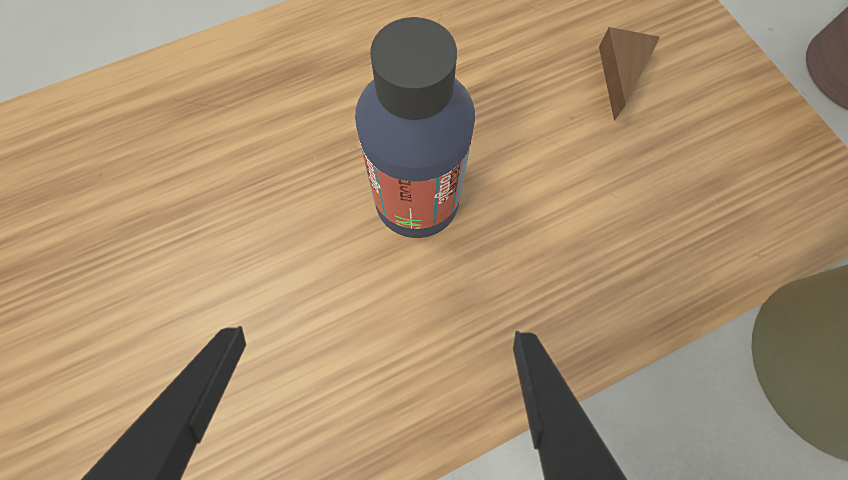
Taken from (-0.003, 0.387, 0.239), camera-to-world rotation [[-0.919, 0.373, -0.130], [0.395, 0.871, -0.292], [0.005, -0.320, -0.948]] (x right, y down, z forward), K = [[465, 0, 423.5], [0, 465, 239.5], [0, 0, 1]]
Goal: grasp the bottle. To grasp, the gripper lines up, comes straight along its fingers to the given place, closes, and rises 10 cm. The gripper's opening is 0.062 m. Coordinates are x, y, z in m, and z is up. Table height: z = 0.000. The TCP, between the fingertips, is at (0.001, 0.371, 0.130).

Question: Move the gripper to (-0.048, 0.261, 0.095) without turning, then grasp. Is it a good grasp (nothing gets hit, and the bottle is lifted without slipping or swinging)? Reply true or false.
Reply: true
